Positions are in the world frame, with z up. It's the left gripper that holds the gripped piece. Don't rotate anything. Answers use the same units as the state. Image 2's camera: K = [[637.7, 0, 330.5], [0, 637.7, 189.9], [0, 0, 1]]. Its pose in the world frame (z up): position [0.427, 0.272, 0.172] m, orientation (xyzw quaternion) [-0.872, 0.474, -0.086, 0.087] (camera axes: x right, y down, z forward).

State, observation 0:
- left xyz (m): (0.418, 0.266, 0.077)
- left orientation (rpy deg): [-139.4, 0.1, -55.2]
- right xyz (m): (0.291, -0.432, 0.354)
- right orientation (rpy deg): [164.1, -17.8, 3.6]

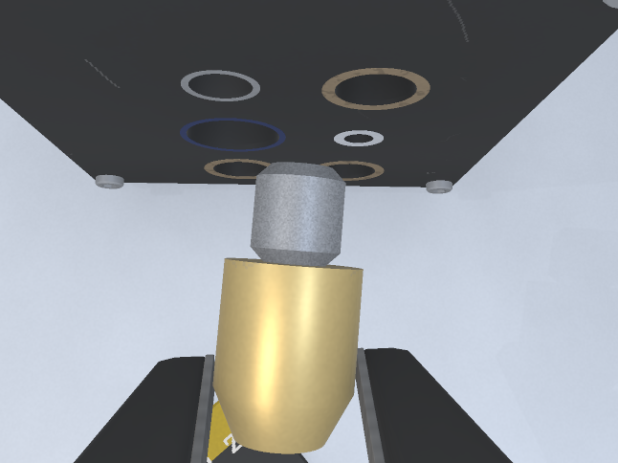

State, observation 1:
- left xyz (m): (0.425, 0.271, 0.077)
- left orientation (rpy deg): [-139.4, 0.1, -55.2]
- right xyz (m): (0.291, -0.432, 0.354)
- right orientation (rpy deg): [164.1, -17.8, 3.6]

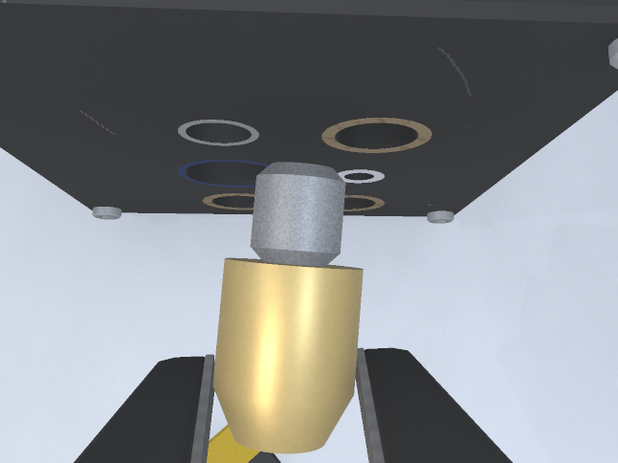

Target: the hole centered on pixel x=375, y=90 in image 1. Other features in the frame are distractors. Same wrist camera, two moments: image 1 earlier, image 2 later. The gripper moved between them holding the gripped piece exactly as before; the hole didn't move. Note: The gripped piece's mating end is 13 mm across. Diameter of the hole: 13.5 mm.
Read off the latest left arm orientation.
[-139.4, 0.1, -55.2]

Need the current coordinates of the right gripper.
(0.291, -0.432, 0.354)
